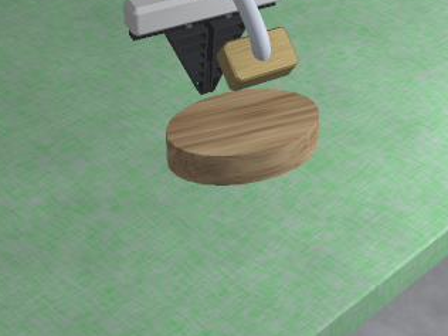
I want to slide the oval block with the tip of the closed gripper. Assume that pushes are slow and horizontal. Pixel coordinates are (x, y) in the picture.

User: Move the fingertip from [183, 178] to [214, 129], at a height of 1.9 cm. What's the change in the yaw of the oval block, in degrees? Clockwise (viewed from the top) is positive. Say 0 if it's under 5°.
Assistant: 23
